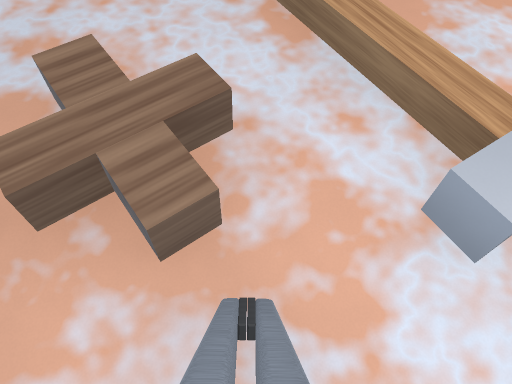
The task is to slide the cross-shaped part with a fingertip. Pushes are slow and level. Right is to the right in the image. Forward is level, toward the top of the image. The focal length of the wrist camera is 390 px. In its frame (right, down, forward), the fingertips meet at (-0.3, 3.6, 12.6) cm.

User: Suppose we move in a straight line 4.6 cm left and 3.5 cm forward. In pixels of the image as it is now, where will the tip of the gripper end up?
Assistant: (123, 210)

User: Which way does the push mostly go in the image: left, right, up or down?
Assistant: left

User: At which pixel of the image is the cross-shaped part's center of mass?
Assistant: (122, 136)

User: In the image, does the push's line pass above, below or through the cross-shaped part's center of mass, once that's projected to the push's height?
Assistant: Below it

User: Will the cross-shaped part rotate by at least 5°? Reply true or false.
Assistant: true

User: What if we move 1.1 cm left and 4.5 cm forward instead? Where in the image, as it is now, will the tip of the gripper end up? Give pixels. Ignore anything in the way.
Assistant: (219, 189)
